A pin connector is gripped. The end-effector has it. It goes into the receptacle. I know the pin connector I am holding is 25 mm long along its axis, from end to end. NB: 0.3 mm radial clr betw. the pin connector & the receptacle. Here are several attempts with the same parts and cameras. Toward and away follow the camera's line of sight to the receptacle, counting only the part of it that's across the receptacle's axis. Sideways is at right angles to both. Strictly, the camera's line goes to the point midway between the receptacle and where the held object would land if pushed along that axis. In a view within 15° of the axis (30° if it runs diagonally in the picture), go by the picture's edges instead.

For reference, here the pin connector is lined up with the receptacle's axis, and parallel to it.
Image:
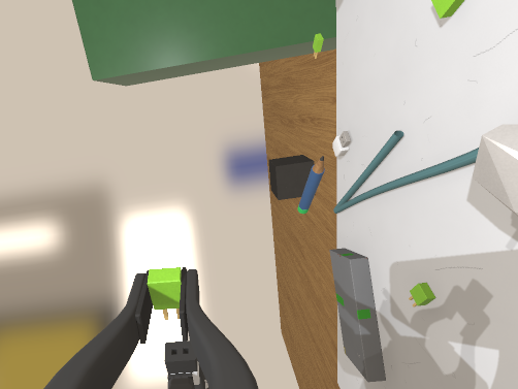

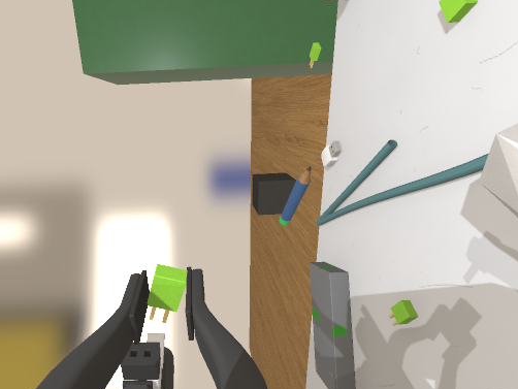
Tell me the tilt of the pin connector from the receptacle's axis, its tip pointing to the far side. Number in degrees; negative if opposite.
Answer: -1
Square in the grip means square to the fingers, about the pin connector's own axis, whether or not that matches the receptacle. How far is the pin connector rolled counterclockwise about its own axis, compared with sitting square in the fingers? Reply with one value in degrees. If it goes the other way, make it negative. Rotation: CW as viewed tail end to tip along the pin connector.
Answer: -4
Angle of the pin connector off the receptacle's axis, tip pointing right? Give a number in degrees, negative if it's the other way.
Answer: -13
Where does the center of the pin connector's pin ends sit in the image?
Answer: (157, 319)
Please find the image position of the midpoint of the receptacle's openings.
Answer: (140, 353)

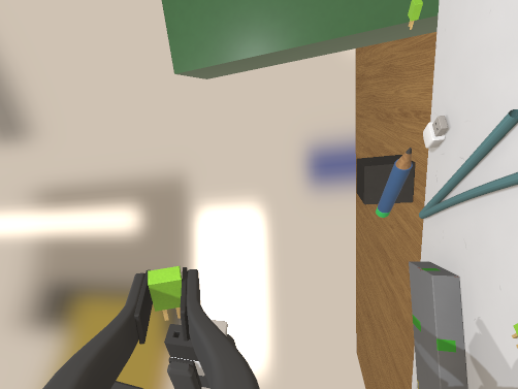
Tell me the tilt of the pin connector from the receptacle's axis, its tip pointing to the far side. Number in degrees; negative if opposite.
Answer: 2
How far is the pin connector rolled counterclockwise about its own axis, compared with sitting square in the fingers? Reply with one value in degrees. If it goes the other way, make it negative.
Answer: 7
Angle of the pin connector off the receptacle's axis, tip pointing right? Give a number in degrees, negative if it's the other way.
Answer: -4
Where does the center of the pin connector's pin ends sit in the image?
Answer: (173, 317)
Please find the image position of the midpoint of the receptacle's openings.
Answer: (182, 335)

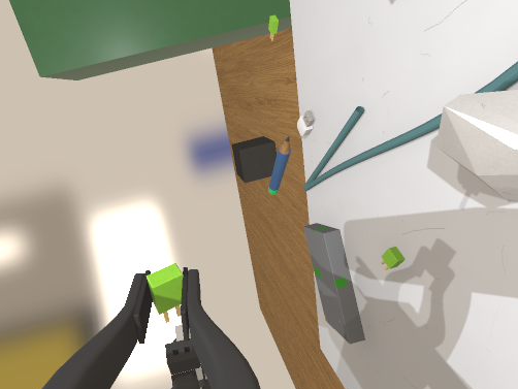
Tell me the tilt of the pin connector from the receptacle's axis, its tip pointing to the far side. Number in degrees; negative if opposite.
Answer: -2
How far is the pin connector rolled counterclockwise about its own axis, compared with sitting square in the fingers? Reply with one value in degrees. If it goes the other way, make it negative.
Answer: 26
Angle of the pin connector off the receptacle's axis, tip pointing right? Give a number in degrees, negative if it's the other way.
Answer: -2
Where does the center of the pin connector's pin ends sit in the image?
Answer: (173, 317)
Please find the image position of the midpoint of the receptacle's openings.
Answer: (181, 350)

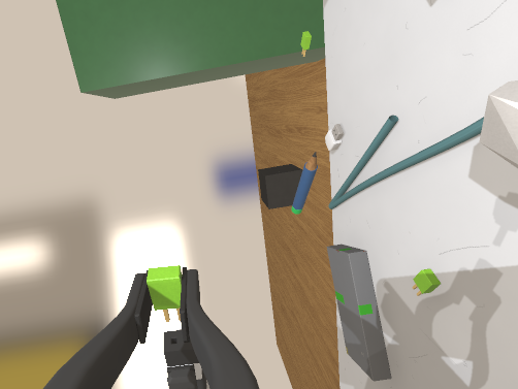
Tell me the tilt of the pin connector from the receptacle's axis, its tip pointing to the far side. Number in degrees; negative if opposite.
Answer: -2
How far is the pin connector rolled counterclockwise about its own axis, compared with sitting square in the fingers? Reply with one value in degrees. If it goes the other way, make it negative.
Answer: 0
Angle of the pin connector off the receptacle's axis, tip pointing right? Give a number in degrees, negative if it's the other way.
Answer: 1
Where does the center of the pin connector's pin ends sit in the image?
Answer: (174, 319)
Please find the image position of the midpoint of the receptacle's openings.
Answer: (180, 339)

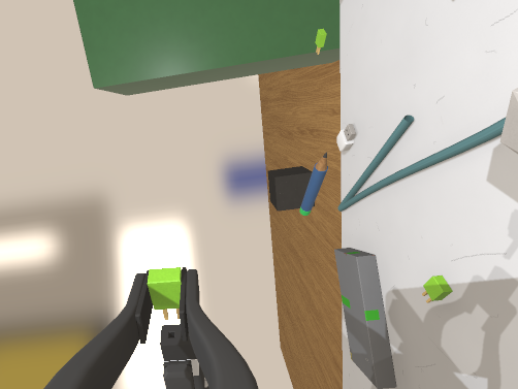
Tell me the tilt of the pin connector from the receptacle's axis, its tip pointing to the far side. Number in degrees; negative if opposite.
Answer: 2
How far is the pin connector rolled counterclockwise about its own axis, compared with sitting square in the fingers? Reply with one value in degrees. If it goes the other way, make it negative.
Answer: 0
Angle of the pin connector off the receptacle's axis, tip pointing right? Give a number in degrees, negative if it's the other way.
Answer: 1
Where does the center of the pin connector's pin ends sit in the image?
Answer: (173, 317)
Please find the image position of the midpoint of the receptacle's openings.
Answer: (178, 334)

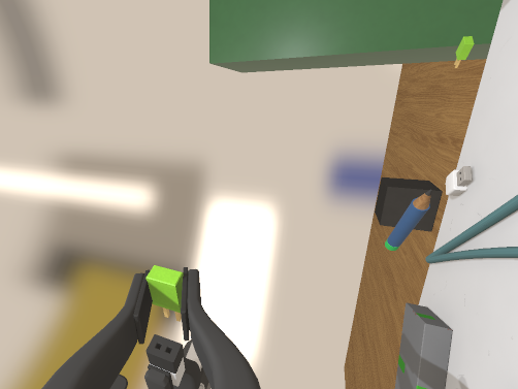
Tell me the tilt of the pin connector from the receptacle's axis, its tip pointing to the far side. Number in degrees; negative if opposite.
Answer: -1
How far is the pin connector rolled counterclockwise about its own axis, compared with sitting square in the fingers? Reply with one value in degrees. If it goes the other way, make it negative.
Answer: -23
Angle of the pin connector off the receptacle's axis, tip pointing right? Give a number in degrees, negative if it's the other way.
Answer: 1
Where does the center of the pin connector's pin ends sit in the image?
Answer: (173, 317)
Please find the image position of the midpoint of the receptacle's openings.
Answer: (163, 347)

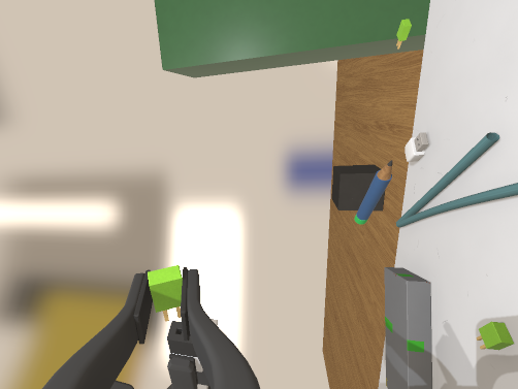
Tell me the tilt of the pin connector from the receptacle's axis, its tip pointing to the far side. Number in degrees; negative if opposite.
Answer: 0
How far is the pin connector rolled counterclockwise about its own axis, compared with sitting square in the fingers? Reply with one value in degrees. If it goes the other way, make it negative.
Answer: 12
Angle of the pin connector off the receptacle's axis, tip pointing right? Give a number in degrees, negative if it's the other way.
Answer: 0
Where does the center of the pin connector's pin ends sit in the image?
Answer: (173, 317)
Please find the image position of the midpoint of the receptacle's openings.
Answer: (184, 332)
